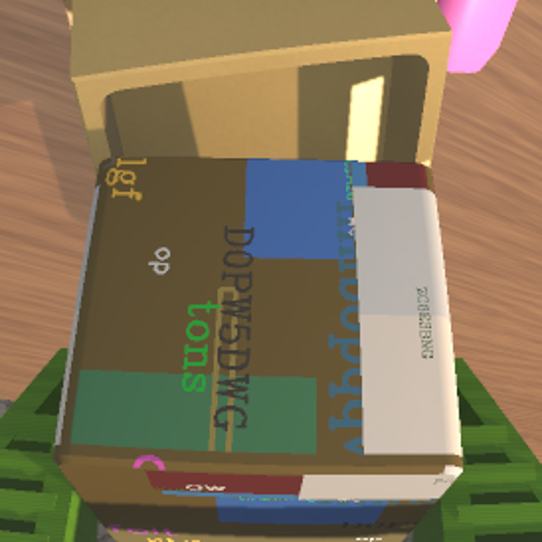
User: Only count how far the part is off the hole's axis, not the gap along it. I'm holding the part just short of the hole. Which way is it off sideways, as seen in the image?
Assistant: Left.

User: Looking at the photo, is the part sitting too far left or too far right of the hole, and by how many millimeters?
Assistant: Too far left, 2.5 mm

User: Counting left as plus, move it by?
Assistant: -2.5 mm

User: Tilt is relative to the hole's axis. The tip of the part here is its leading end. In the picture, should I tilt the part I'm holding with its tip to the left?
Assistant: Yes

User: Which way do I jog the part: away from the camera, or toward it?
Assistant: toward

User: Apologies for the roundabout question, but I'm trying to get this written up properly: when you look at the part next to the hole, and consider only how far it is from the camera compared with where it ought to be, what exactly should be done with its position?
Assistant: Move it closer to the camera

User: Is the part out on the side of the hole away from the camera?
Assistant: Yes

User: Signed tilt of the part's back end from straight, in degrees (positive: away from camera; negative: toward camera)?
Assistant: +4°

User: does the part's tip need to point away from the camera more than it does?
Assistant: yes

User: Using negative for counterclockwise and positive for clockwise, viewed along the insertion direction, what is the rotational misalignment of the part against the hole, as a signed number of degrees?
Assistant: +2°

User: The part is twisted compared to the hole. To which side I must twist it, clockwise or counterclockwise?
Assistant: Counterclockwise
